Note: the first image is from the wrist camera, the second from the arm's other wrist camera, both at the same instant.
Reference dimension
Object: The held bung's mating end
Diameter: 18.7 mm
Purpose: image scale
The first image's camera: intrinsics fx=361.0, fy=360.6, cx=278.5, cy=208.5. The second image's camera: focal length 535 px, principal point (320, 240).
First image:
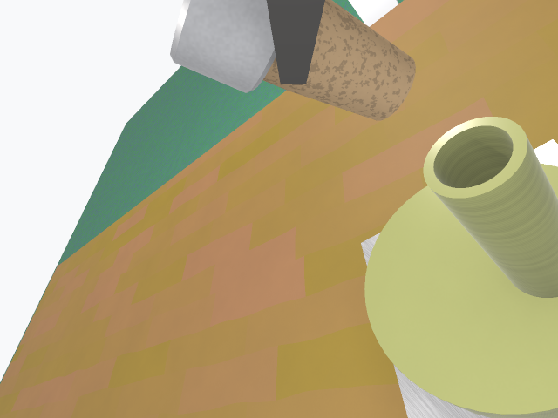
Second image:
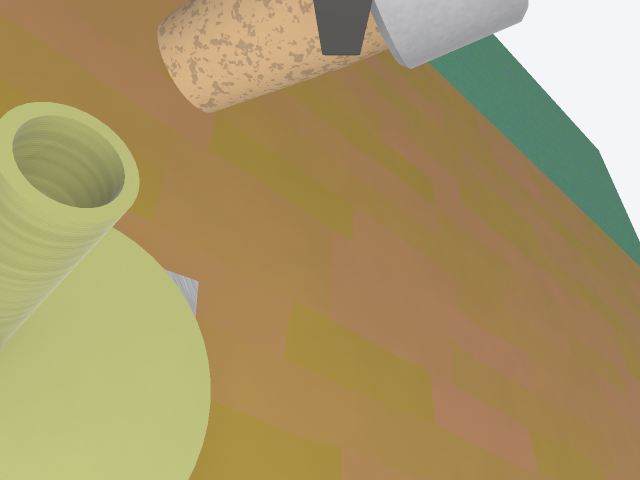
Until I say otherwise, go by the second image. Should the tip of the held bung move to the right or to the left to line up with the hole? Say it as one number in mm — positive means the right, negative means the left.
-5.6
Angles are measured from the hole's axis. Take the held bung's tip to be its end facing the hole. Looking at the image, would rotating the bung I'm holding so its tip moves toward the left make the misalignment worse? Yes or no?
Yes
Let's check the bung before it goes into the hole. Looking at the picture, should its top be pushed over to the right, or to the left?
Left
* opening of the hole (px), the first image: (470, 156)
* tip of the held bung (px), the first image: (390, 88)
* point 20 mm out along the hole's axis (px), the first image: (437, 108)
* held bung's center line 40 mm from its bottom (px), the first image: (220, 3)
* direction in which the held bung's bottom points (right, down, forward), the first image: [0.89, 0.28, 0.35]
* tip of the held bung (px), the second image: (191, 65)
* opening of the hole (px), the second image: (72, 160)
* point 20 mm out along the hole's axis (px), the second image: (122, 91)
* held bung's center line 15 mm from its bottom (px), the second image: (277, 22)
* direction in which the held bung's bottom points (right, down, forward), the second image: [-0.89, 0.29, 0.35]
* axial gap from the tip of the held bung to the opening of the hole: 31.6 mm
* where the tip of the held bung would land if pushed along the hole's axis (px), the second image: (101, 176)
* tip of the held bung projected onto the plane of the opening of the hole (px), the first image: (449, 166)
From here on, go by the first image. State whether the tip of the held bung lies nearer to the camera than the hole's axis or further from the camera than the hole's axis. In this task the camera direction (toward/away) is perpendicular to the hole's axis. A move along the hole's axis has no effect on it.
further
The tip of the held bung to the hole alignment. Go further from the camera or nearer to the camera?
nearer
